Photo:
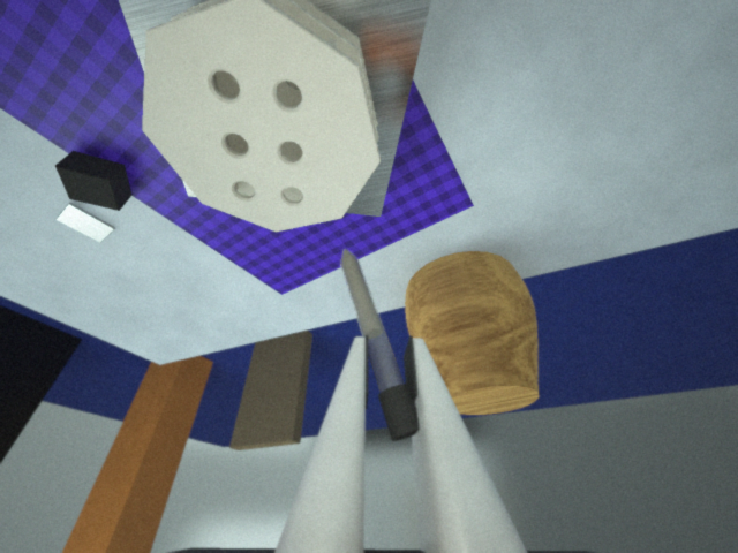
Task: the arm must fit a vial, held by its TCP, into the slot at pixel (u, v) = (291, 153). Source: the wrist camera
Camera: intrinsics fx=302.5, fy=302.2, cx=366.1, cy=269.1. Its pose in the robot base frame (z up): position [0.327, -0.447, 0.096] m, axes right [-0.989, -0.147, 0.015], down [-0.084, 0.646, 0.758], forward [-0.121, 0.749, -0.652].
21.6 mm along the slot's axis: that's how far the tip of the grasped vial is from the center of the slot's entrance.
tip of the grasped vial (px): [345, 250]
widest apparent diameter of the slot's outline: 24 px
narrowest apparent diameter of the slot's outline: 20 px
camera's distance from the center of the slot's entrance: 13.9 cm
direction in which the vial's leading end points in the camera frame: [-0.29, -0.76, 0.59]
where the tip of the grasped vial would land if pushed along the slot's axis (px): [346, 219]

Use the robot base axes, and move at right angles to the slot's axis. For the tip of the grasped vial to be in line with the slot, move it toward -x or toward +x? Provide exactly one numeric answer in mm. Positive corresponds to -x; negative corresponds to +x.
-26.4

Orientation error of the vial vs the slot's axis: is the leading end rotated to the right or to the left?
left

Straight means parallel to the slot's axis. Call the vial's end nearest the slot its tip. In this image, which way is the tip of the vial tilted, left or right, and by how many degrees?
Left, 16 degrees

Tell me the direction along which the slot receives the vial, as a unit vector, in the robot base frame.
[0.00, 0.00, -1.00]

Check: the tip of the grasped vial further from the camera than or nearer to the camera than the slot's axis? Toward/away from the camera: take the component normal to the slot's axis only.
further

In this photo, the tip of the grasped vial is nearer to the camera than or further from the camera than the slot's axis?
further

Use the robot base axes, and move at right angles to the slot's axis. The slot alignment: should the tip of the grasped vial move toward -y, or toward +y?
-y

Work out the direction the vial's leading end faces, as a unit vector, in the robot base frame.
[0.28, -0.01, -0.96]

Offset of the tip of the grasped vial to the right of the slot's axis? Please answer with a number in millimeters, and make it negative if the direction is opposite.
29.0

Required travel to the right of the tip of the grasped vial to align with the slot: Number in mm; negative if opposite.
-29.0
